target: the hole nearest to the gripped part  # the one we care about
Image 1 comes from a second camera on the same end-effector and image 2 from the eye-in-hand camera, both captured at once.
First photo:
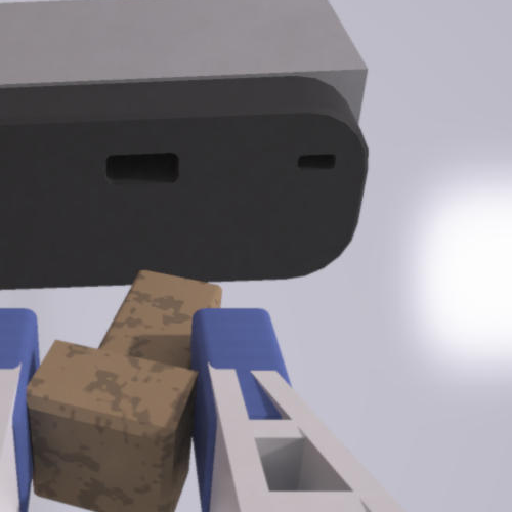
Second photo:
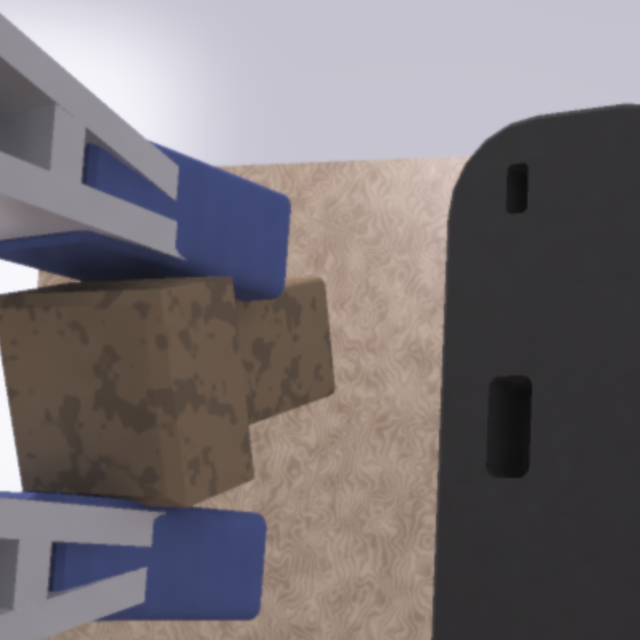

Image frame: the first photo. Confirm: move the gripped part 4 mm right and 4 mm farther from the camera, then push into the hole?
Not yet. That move goes the wrong way. Swing the gripped part's tail end 19° right, pivoting on its tip. Twist it 2° counterclockwise, as seen from its tail end. Move the gripped part 4 mm left and 4 mm farther from the camera. Then push it straight in.
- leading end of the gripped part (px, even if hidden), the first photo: [180, 287]
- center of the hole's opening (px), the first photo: [142, 169]
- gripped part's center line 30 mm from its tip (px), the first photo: [110, 439]
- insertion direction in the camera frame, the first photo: [-0.01, -0.68, 0.74]
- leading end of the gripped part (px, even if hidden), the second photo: [314, 335]
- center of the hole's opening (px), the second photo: [508, 426]
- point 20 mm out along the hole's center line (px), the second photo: [439, 404]
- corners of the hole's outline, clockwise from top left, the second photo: [489, 376], [532, 374], [529, 478], [485, 478]
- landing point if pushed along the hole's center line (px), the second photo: [481, 396]
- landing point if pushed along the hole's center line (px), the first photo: [164, 147]
